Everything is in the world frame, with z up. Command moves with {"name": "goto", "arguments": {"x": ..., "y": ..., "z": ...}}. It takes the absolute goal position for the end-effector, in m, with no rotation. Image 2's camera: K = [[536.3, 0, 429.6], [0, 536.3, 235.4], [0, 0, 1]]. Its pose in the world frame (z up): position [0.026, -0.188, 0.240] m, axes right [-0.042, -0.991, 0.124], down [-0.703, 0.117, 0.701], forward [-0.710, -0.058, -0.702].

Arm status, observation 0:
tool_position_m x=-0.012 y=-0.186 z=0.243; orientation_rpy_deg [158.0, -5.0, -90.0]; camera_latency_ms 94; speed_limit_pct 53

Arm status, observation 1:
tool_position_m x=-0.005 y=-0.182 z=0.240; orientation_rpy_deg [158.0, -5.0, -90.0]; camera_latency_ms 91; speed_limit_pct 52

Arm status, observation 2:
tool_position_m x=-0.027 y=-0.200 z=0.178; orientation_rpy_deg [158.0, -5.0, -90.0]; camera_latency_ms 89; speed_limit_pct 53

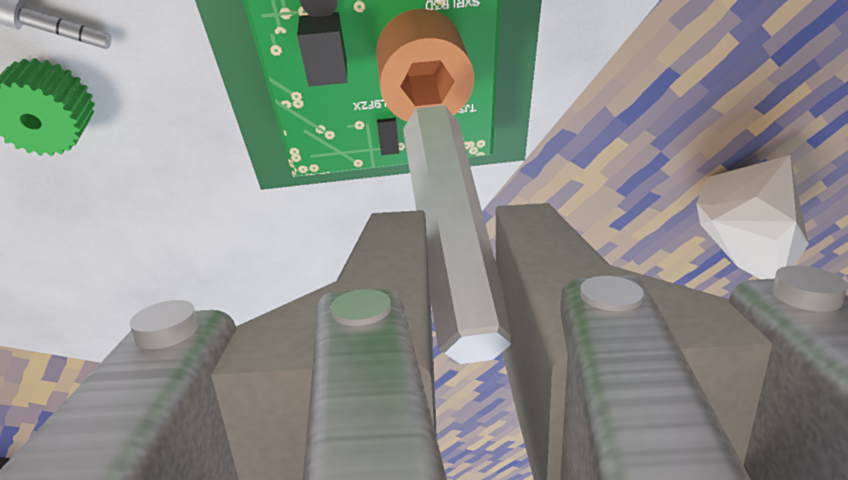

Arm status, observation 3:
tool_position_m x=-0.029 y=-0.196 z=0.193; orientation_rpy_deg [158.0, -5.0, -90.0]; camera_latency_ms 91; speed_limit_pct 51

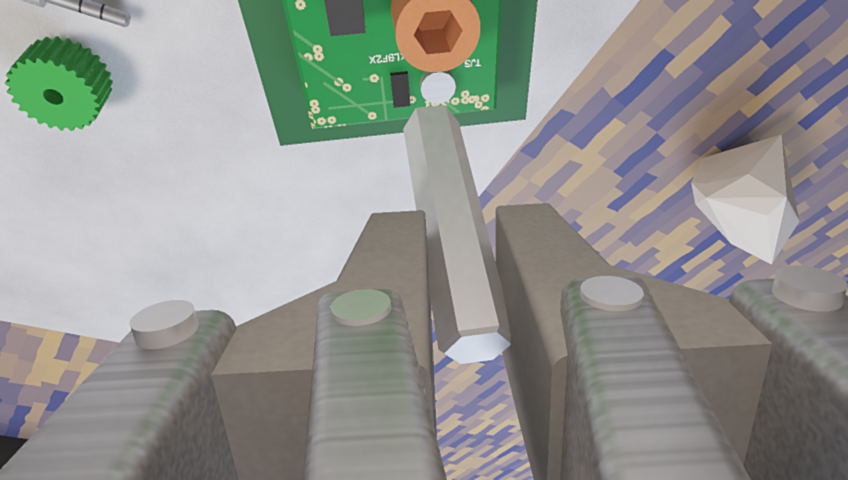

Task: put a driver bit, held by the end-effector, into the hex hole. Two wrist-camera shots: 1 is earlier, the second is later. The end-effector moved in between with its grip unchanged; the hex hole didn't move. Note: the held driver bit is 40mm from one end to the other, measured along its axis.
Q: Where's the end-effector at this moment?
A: x=-0.029 y=-0.196 z=0.193
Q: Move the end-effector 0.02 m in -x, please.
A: {"name": "goto", "arguments": {"x": -0.049, "y": -0.196, "z": 0.193}}
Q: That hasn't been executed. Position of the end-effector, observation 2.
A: x=-0.027 y=-0.200 z=0.178
